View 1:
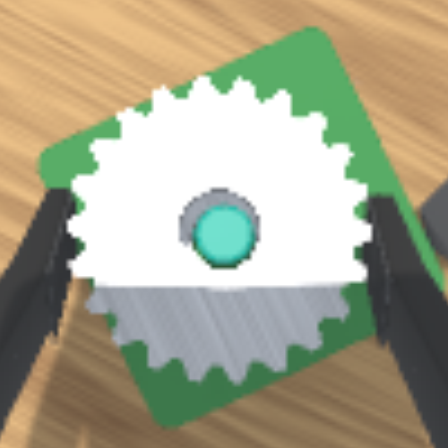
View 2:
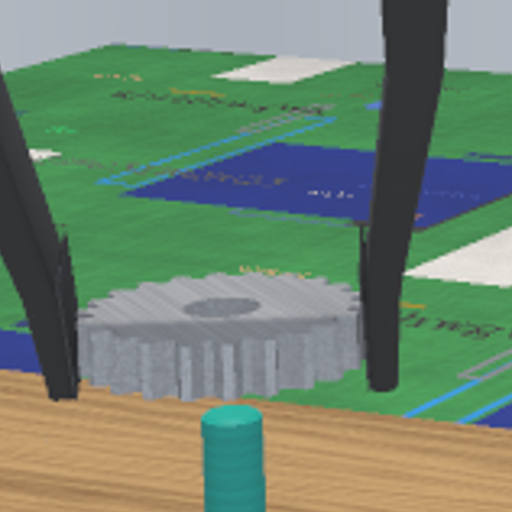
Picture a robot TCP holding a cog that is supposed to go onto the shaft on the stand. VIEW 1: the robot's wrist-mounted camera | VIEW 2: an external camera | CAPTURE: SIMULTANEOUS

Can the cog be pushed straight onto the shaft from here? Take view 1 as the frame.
Yes. It's lined up and straight, so push it straight on.
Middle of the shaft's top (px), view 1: (224,233)
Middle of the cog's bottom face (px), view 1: (219,231)
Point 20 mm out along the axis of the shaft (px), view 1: (225,229)
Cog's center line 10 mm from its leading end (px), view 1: (219,229)
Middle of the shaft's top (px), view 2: (231,411)
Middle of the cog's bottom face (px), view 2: (224,360)
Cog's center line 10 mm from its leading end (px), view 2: (222,309)
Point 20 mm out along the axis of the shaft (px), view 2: (227,308)
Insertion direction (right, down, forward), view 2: [0.03, 0.99, 0.10]
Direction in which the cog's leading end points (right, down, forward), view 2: [0.03, 0.99, 0.10]
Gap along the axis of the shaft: 1.0 cm
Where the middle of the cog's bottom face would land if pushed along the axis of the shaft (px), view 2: (226,412)
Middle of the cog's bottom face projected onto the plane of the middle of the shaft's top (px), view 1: (219,233)
